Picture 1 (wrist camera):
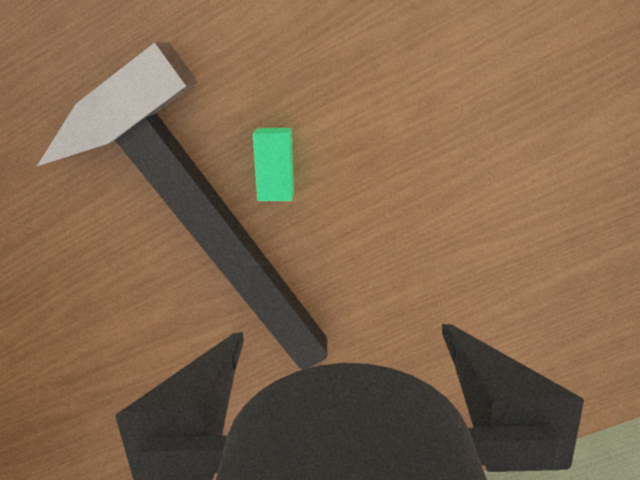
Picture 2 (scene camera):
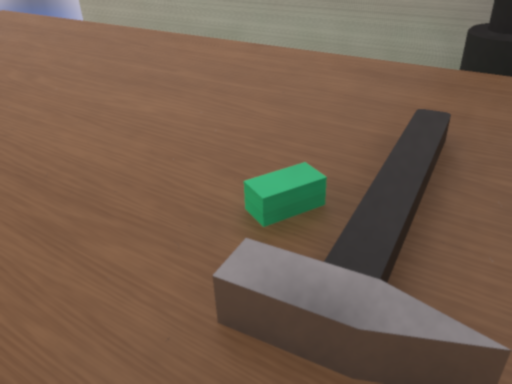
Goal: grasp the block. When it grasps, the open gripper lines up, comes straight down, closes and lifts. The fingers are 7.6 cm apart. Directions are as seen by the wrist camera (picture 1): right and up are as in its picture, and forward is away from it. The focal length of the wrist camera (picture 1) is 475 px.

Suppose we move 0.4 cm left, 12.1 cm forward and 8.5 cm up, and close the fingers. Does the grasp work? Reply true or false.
false
